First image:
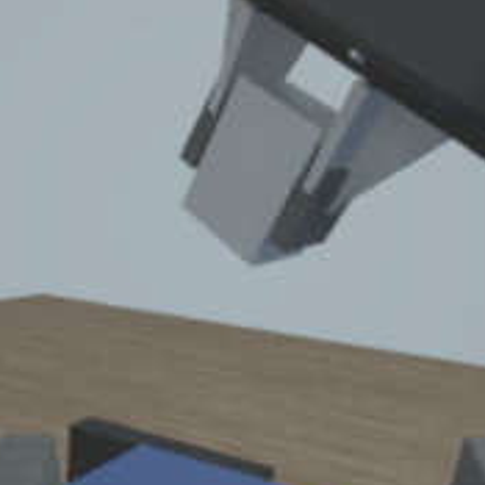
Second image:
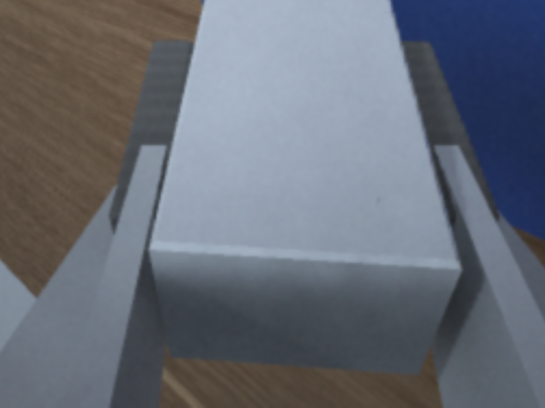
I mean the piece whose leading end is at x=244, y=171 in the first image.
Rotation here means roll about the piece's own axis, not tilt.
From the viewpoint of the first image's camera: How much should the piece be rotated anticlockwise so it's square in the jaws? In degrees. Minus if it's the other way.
-3
